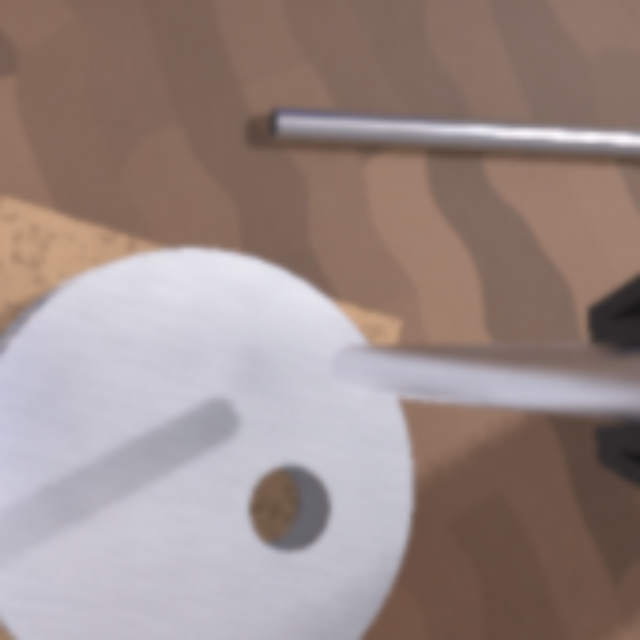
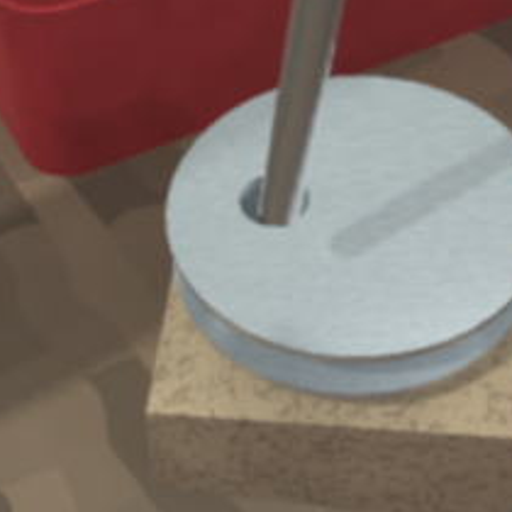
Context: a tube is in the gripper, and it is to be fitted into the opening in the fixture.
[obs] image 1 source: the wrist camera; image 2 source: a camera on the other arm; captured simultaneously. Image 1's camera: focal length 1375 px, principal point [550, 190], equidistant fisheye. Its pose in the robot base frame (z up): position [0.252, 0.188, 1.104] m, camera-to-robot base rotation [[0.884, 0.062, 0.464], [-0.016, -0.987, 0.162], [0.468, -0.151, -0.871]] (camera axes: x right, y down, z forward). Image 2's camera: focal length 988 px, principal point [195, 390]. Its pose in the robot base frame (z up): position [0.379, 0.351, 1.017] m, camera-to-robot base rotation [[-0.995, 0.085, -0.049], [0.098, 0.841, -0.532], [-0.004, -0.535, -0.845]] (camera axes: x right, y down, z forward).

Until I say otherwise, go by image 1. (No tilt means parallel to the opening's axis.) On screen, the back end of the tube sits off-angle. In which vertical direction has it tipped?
Down
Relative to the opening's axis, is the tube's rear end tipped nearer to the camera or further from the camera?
Nearer
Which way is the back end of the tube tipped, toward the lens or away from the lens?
Toward the lens
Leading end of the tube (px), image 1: [353, 367]
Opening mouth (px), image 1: [290, 508]
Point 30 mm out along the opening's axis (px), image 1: [348, 521]
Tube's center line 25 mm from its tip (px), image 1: [390, 370]
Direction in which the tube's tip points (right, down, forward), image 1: [-0.40, 0.11, 0.91]
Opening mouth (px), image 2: [274, 199]
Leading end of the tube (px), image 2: [279, 212]
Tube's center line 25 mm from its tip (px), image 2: [295, 125]
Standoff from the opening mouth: 27 mm
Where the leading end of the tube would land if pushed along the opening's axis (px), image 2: [281, 287]
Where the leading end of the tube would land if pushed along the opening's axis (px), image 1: [300, 369]
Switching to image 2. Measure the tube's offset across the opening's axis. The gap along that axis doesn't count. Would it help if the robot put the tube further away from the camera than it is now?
Yes
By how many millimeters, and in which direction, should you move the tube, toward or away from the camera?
30 mm away from the camera
